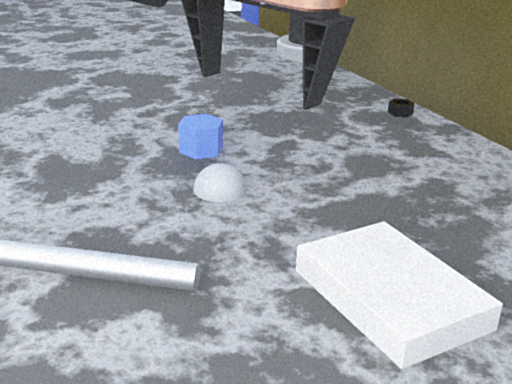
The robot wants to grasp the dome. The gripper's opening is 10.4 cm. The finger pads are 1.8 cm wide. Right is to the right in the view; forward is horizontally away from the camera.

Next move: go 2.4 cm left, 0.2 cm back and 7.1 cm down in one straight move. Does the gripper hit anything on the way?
No
